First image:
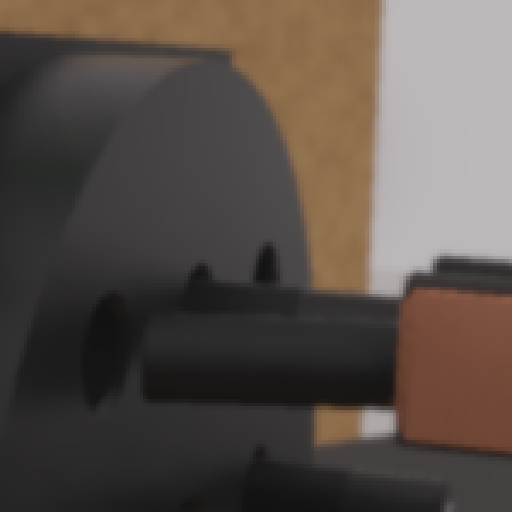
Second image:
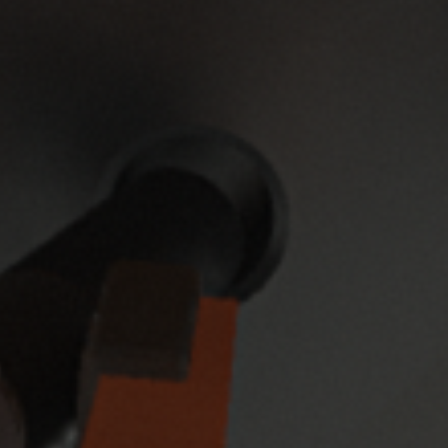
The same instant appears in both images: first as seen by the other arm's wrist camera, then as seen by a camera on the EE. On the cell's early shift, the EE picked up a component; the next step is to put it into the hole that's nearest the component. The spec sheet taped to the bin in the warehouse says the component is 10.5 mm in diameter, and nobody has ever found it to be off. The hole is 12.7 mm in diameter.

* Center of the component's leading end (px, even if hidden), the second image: x=175, y=236
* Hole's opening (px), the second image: x=189, y=221
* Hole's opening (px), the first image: x=107, y=354
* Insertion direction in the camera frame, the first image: [-0.96, -0.07, 0.26]
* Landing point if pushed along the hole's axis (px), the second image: x=178, y=220

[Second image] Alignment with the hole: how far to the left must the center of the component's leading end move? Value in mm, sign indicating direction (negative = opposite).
-0.9

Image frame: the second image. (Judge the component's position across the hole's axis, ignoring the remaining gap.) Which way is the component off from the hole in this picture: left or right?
left
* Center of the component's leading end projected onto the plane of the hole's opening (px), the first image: x=110, y=353
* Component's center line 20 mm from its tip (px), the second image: x=84, y=312
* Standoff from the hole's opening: 4.4 mm
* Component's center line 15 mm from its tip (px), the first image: x=273, y=361
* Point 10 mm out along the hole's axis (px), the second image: x=185, y=259
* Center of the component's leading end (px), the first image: x=145, y=356

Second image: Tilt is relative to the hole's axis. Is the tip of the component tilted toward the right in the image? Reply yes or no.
yes
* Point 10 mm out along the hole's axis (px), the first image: x=188, y=362

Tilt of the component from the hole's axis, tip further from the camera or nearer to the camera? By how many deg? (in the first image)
14.9° nearer

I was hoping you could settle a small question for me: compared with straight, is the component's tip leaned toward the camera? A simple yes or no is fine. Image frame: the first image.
Yes
